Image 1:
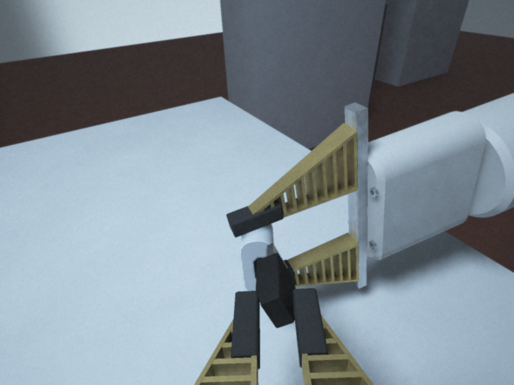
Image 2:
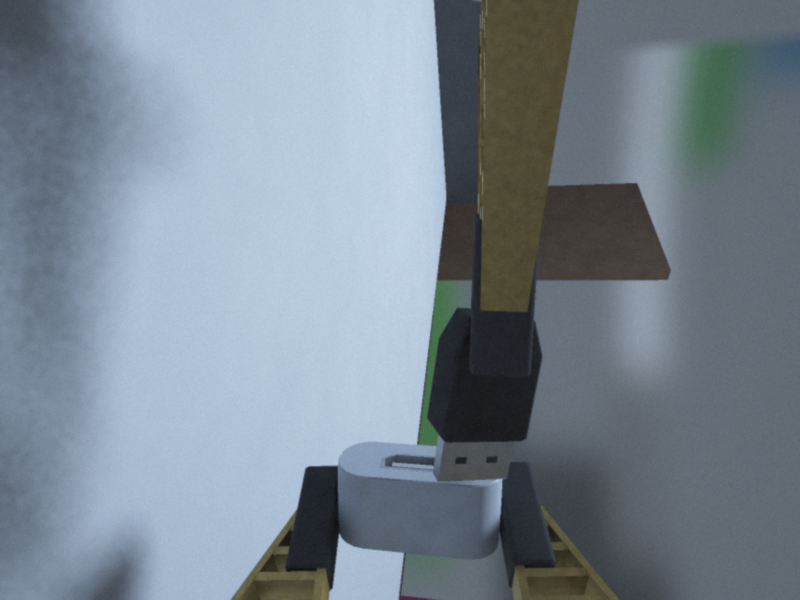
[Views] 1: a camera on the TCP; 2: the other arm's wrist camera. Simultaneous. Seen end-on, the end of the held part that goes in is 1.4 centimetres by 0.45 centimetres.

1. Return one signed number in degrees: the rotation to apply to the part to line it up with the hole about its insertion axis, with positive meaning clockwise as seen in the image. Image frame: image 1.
24
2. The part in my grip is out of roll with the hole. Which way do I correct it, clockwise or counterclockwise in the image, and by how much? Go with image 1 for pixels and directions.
Clockwise, by 24°.
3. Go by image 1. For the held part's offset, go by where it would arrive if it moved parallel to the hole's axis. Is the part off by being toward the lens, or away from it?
Toward the lens, 10 mm.
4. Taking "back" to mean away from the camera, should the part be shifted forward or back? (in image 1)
back
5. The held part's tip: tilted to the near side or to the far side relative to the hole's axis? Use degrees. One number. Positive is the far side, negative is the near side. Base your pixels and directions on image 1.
7
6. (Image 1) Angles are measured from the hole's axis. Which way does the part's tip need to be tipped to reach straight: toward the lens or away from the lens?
Toward the lens, by 7°.
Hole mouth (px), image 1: (259, 269)
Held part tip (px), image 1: (275, 256)
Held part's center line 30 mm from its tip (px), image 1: (277, 311)
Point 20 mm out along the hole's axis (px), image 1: (260, 306)
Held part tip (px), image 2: (468, 474)
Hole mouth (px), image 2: (419, 462)
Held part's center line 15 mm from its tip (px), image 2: (480, 400)
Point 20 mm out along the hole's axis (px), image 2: (421, 370)
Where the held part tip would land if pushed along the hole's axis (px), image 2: (467, 486)
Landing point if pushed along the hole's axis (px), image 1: (275, 252)
